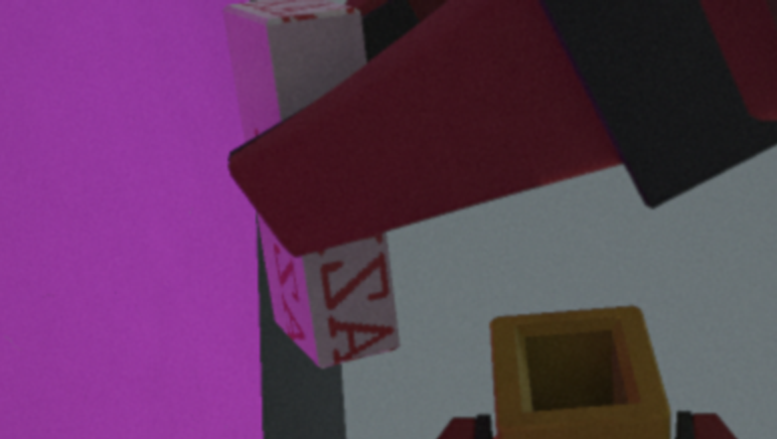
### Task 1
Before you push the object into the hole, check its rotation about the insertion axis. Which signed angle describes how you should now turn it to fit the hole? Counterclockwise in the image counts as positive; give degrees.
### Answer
-24°
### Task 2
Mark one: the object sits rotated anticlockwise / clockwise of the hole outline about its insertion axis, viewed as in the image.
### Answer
anticlockwise
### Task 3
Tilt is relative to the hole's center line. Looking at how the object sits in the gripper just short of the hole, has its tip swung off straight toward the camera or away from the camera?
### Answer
Its tip has swung 7° toward the camera.
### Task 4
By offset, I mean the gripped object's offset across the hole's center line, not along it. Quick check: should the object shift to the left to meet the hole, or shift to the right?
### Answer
It should shift to the right.
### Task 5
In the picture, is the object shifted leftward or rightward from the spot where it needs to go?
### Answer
It's shifted leftward.
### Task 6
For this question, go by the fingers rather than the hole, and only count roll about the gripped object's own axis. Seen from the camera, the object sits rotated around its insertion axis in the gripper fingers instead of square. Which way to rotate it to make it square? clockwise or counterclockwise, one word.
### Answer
clockwise
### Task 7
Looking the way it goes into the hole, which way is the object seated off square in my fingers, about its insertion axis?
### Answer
Counterclockwise
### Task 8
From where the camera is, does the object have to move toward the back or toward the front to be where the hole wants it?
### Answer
front
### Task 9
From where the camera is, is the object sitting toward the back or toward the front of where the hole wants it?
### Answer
back
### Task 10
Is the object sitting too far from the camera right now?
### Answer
Yes
